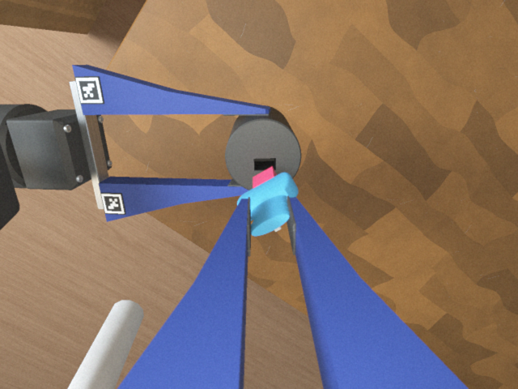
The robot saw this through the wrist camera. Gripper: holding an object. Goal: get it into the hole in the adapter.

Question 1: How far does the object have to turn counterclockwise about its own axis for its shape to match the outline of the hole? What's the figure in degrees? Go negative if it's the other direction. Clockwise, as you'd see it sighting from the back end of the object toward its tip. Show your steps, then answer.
Across its tip, its midline runs from (256, 181) to (274, 171)
Matched to the hole, that would run from (255, 176) to (275, 176)
So it's rolled about 29° counterclockwise
Answer: -29

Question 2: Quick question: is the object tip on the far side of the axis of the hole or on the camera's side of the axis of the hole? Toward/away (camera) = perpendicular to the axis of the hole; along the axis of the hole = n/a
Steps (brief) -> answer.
Tip at (265, 176), hole at (265, 164)
Gap along the axis ≈ 3.9 mm
Pushed straight in, it lands at (265, 174)
Its miss has a component of 10.0 px away from the camera
Scale that way ≈ 1.56 px/mm
Offset = 10.0 / 1.56 = 6.4 mm
Answer: far side

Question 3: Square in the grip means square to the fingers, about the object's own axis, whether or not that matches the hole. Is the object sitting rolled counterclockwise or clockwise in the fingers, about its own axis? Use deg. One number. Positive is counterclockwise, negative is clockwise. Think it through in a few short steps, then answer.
Across its tip, its midline runs from (256, 181) to (274, 171)
Square in the fingers, that would run from (255, 176) to (275, 176)
So it's rolled about 29° counterclockwise
Answer: +29
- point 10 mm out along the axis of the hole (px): (265, 169)
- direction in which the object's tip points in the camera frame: [-0.01, -0.37, 0.93]
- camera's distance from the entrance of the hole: 20.1 cm
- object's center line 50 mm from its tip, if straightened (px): (268, 211)
